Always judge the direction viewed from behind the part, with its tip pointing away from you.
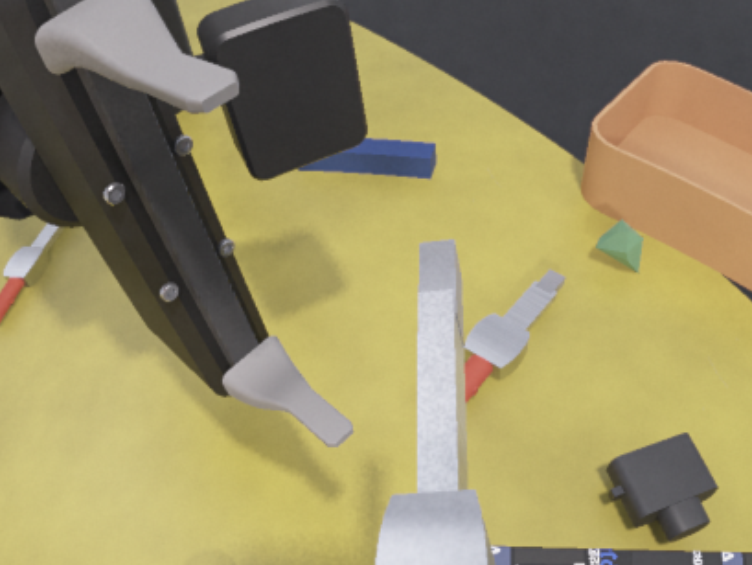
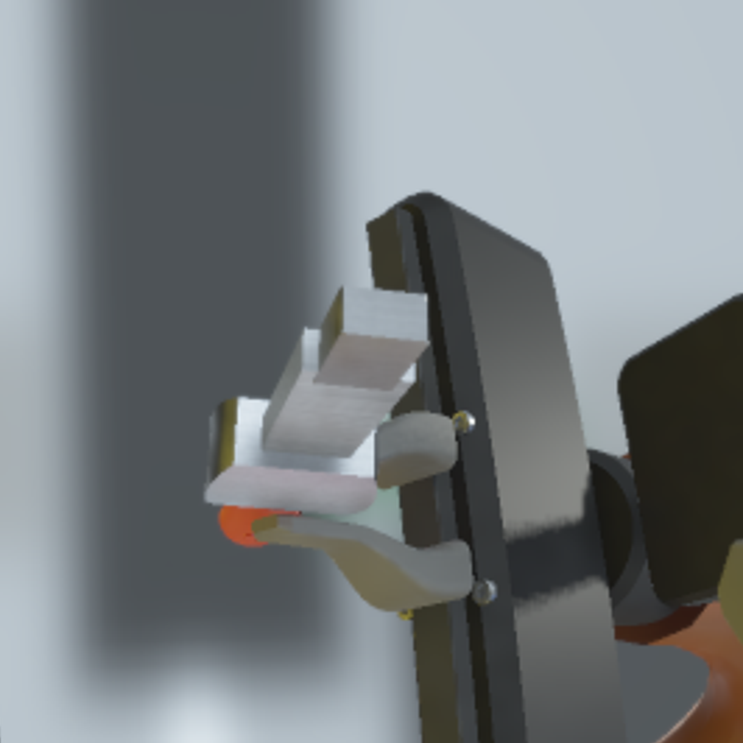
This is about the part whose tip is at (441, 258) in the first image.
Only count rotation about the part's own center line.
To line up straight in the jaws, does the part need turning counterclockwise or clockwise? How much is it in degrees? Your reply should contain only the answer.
clockwise, 7°
